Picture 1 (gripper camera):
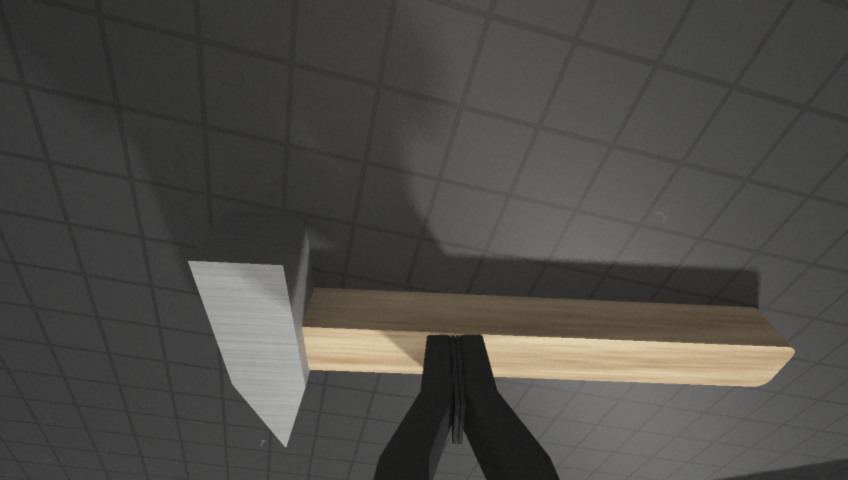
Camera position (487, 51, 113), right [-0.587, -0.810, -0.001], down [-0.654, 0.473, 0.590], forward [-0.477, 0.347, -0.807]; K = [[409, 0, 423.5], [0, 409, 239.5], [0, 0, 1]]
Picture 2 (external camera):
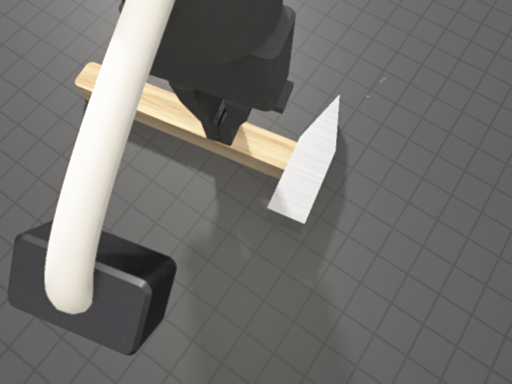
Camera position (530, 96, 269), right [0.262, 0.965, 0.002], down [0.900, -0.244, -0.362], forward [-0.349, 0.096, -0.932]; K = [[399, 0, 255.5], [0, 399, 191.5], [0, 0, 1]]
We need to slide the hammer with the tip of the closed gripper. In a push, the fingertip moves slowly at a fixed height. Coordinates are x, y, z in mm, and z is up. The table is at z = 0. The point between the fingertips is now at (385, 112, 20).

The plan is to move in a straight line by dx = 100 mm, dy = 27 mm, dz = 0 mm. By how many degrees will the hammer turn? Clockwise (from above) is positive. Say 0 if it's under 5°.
-29

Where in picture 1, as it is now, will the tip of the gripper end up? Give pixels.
(156, 194)

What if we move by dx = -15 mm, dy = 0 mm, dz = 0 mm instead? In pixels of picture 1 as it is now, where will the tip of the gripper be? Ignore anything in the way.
(475, 375)

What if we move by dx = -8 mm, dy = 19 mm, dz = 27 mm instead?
(423, 456)
